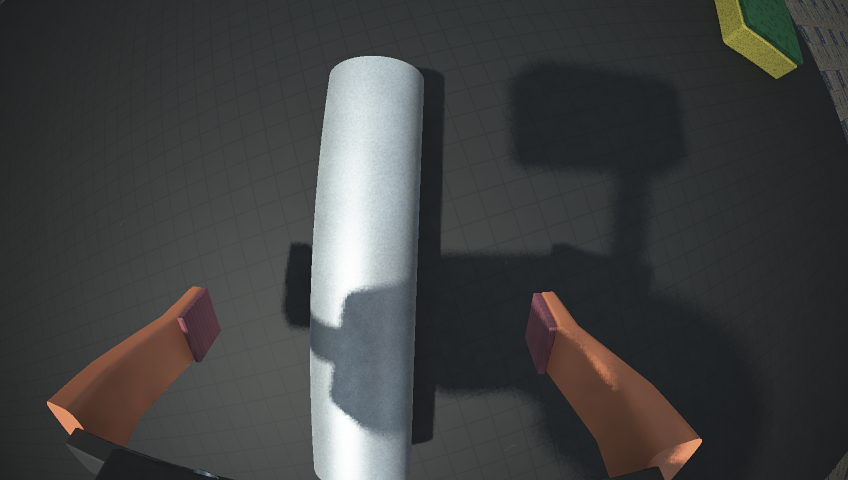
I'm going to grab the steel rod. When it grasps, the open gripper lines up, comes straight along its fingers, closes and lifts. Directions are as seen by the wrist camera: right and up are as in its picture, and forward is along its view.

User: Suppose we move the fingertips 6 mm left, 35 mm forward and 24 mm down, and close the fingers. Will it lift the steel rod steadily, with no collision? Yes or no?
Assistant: No

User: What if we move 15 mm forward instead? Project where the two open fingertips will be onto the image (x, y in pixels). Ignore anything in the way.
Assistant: (236, 302) and (516, 307)

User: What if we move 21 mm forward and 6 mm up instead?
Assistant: (242, 284) and (513, 287)

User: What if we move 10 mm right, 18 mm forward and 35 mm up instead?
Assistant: (261, 205) and (541, 205)

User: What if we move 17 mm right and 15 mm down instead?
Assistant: (262, 358) and (575, 359)

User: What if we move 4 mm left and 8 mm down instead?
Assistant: (208, 332) and (516, 341)
